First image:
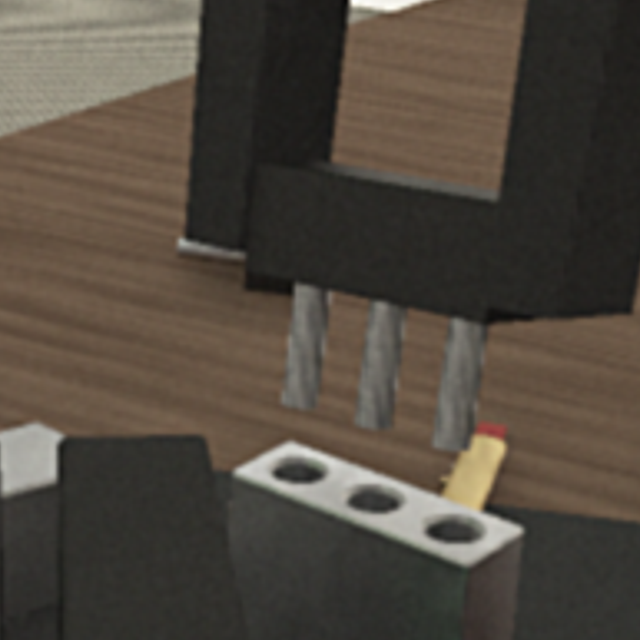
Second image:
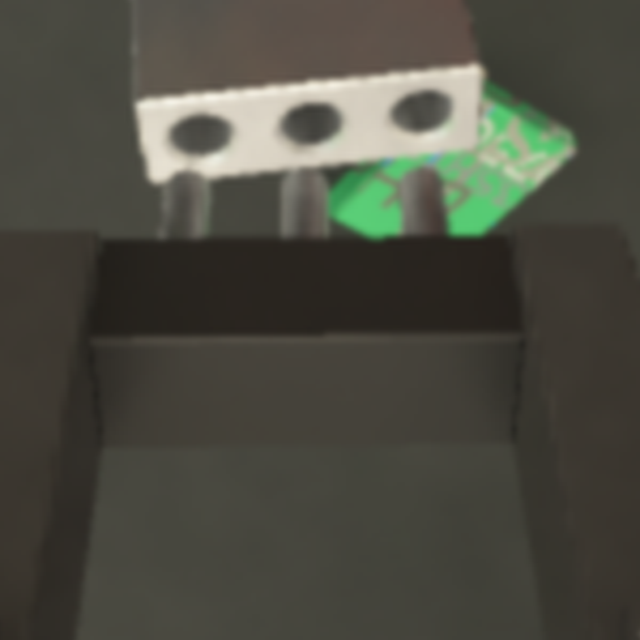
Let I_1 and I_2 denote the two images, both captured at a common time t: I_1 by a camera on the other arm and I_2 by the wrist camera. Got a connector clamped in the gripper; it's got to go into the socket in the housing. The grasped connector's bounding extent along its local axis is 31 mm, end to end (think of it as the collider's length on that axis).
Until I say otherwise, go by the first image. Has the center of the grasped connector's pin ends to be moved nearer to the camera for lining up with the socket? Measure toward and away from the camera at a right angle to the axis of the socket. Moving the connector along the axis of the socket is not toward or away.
Yes
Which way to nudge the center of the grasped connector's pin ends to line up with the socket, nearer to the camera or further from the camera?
Nearer
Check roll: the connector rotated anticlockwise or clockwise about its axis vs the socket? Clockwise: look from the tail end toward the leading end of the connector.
Clockwise
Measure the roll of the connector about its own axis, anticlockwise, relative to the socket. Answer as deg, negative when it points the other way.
-3
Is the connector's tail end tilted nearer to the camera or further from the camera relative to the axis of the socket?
Further
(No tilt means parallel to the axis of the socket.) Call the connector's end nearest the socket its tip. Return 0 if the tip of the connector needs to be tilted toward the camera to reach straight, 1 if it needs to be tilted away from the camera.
1
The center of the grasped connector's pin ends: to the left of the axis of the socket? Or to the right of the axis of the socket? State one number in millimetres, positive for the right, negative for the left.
-0.7
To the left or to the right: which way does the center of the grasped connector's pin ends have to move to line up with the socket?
Right
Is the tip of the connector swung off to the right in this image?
No.
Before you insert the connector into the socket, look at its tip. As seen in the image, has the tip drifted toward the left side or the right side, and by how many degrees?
The left side, 4 degrees
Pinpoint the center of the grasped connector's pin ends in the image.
[373, 425]
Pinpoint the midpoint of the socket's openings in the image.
[373, 498]
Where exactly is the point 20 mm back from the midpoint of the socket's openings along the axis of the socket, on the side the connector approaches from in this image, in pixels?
[383, 354]
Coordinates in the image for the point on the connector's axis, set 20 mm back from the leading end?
[393, 269]
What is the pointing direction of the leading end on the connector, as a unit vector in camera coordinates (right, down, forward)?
[-0.09, 0.97, 0.21]
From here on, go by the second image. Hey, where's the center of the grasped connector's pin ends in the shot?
[304, 186]
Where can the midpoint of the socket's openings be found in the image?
[312, 128]
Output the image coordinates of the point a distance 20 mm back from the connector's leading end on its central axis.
[306, 312]
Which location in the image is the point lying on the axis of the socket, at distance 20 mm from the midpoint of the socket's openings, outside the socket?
[333, 274]
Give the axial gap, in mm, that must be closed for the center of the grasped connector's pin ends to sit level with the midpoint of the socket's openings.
9.3 mm
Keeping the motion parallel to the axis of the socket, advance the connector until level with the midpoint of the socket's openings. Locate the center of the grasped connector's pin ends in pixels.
[296, 121]
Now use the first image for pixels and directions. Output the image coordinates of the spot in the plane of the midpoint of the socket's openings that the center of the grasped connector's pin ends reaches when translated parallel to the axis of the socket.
[368, 490]
